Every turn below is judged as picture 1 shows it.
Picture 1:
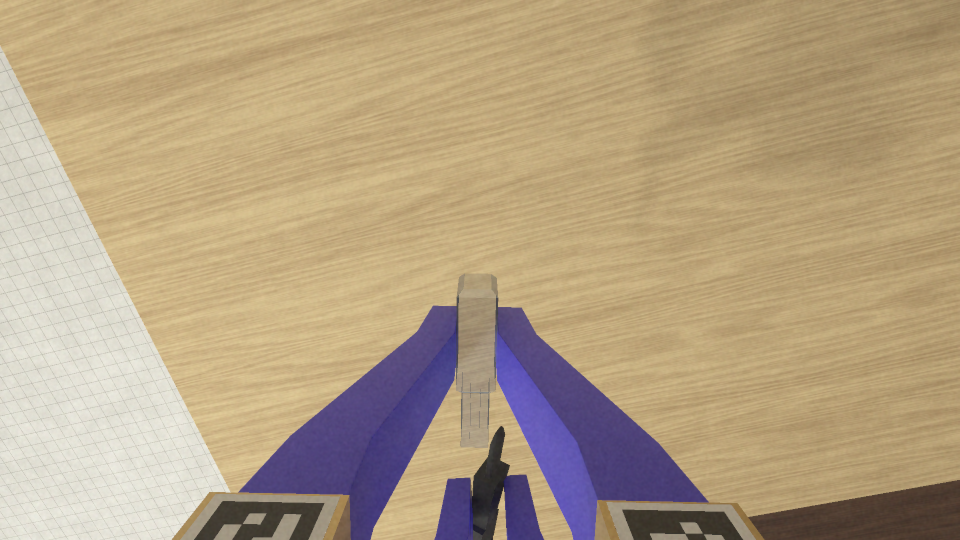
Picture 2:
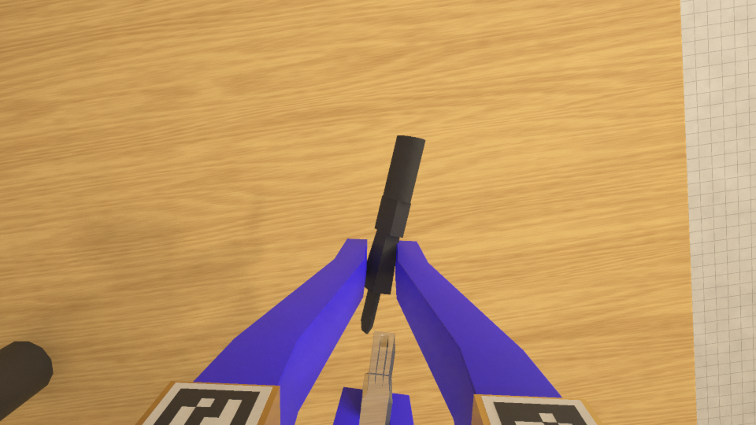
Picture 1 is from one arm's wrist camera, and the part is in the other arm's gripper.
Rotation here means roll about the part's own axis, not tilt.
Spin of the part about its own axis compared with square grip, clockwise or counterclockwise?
Clockwise
